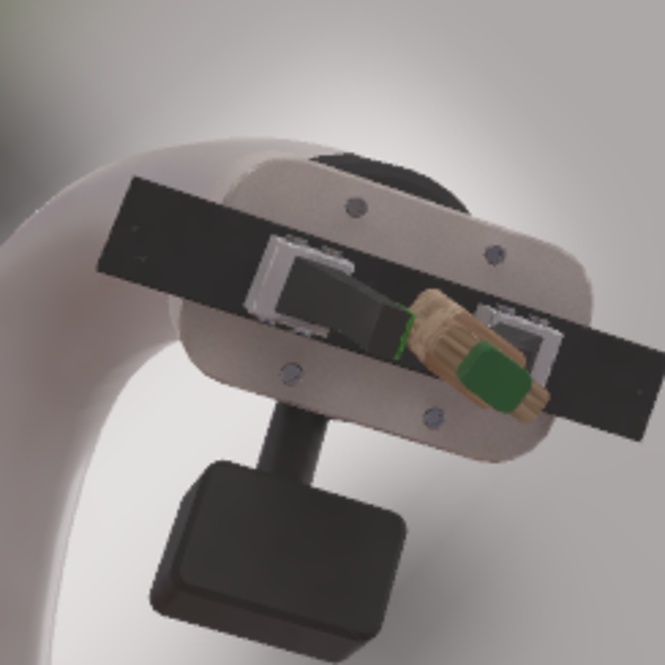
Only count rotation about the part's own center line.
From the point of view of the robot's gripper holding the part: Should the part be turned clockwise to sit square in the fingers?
yes
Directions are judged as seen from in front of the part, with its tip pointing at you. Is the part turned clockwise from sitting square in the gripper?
yes
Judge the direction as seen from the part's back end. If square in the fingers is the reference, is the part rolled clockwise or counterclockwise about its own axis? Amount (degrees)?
counterclockwise, 17.6°
